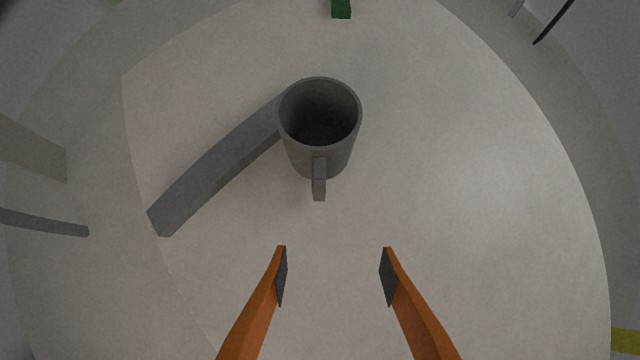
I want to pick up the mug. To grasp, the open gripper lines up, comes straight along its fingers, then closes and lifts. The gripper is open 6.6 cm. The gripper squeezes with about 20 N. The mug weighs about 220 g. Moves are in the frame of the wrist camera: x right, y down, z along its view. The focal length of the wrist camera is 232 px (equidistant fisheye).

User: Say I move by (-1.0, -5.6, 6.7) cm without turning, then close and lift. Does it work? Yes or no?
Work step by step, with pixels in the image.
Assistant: Open fingertips: (285, 178) and (354, 180)
Their height above the table: 4.9 cm
Way in: clear.
The fingers overlap it by 3.5 cm from their tips.
Width at the pads: 1.1 cm
Once gripped, the pads press on it head-on.
Weight: about 220 g
Center of mass: (319, 141)
The pads can hold that.
Answer: Yes

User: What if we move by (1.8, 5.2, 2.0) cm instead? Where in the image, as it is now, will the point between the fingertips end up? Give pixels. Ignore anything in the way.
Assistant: (353, 307)

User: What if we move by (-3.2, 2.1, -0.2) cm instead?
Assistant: (289, 287)

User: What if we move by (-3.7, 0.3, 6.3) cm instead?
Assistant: (292, 240)
